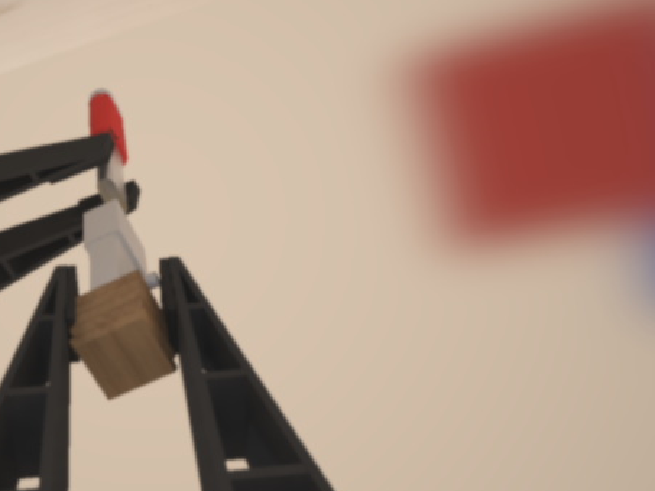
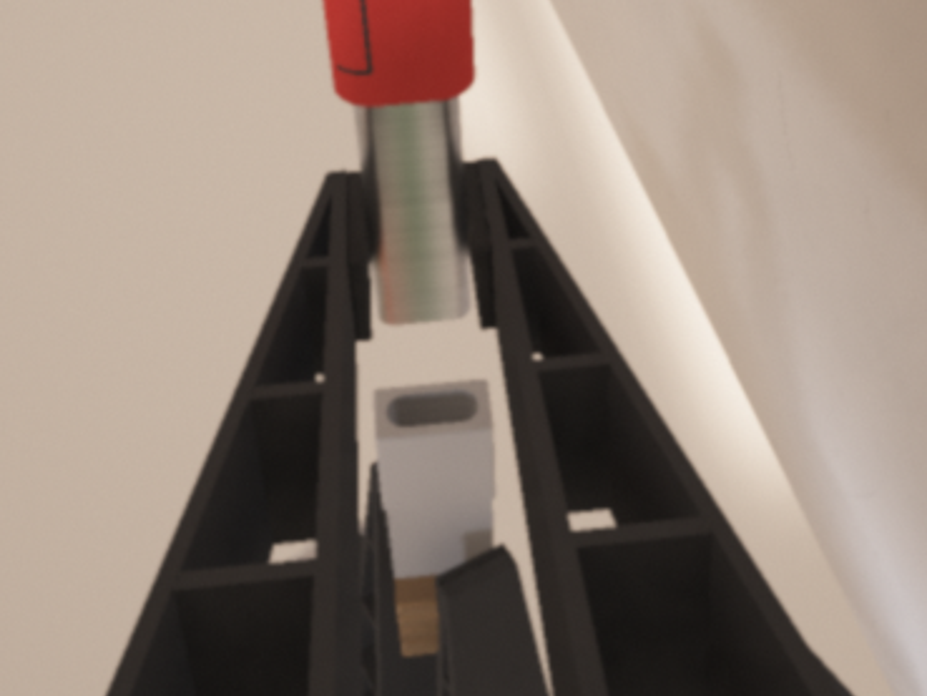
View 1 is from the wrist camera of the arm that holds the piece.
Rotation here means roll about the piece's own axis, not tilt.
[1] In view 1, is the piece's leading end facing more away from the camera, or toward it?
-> Away

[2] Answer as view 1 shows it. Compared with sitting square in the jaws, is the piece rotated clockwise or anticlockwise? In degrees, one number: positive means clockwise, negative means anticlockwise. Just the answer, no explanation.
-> -23
